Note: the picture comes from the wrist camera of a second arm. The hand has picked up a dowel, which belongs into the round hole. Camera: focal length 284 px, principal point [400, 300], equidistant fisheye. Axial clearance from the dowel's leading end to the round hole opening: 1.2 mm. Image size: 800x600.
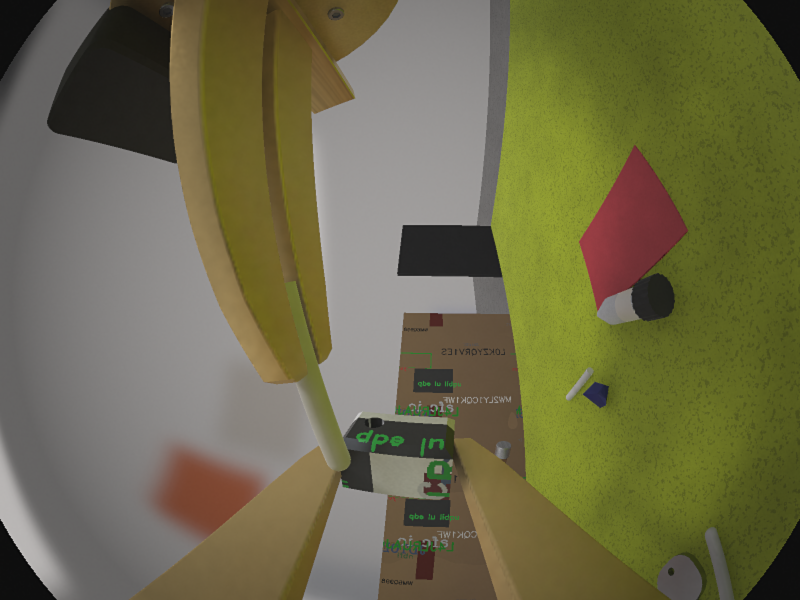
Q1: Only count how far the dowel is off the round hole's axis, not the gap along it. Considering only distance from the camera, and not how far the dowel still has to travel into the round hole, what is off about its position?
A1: It is too close to the camera
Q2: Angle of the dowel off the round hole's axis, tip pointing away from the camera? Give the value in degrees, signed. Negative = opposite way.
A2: -4
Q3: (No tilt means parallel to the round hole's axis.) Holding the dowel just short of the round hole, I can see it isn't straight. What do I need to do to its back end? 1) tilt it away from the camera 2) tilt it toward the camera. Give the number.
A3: 2
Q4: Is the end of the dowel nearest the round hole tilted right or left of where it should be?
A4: right
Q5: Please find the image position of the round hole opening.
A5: [374, 422]
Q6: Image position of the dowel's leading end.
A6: [342, 468]
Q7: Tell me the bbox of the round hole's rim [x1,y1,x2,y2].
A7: [364, 417, 384, 427]
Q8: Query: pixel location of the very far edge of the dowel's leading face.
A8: [342, 465]
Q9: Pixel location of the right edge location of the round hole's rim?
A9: [384, 421]
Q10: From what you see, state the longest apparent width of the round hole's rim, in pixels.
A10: 20 px
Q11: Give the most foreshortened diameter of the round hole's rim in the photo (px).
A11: 10 px
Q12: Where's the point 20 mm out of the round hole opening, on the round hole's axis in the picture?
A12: [369, 350]
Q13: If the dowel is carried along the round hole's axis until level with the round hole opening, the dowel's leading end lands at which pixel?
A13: [342, 472]
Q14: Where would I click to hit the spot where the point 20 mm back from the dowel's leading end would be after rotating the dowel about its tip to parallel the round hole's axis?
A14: [329, 379]
